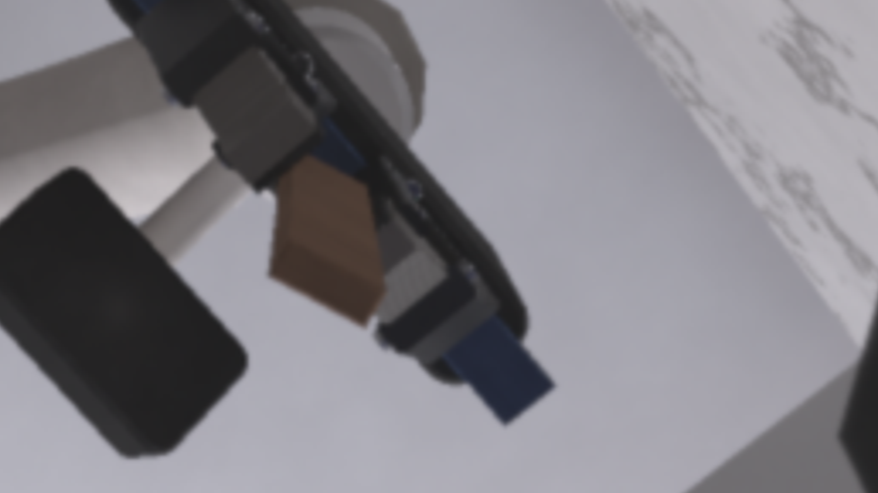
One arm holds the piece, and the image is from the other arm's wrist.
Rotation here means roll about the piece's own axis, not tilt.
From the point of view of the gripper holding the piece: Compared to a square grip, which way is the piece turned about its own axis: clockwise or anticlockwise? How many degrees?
Clockwise, 21°
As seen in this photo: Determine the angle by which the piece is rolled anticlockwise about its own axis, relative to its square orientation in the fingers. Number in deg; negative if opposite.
+21
